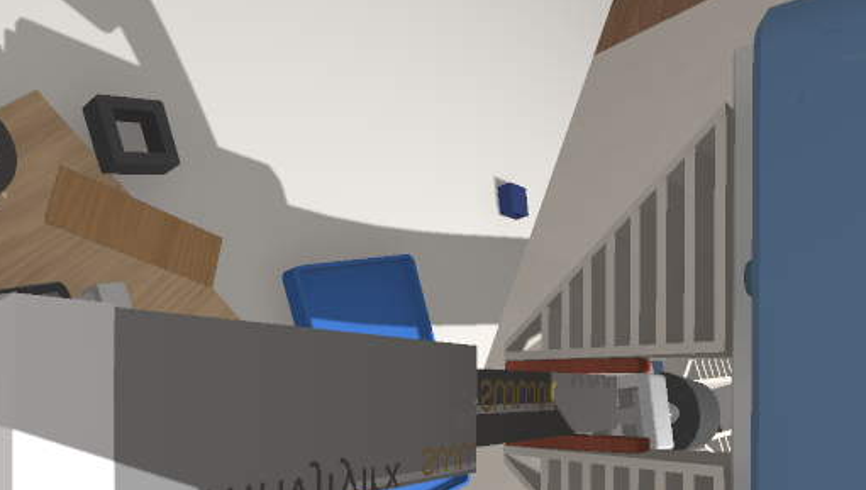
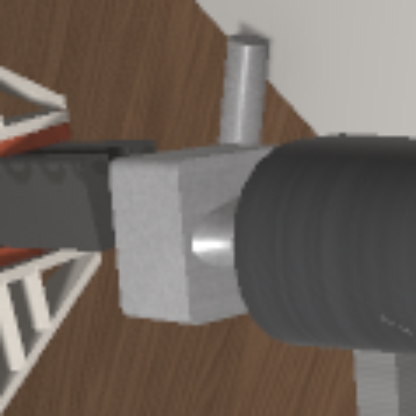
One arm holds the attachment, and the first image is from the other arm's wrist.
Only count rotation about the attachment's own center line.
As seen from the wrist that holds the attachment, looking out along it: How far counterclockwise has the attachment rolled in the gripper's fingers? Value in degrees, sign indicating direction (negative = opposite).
9

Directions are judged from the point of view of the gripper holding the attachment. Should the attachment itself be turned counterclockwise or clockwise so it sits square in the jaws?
Clockwise

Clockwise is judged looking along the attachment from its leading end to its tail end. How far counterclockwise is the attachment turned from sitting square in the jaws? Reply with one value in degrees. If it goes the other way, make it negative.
-9

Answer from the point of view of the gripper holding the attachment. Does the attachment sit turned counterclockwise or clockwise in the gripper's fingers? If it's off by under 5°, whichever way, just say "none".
Counterclockwise
